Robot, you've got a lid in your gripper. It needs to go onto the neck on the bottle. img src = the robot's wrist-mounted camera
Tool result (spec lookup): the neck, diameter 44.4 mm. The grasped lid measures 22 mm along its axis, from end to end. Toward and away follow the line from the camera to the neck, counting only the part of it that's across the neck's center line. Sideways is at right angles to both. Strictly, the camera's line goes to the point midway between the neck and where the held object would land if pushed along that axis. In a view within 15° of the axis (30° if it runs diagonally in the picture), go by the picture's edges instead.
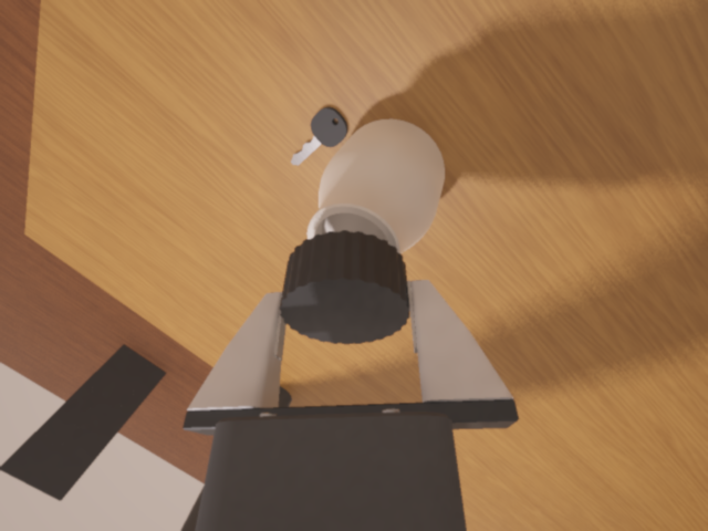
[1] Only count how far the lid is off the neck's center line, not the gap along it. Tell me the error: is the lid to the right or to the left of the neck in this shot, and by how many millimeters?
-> To the right, 2.6 millimeters

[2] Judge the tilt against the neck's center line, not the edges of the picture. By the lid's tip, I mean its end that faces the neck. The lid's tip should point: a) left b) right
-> b

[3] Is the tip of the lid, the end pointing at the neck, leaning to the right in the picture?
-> No

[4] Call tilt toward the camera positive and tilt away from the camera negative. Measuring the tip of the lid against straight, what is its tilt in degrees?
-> +6°

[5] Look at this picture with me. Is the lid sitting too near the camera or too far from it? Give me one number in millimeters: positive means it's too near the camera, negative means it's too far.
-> +1.1 mm
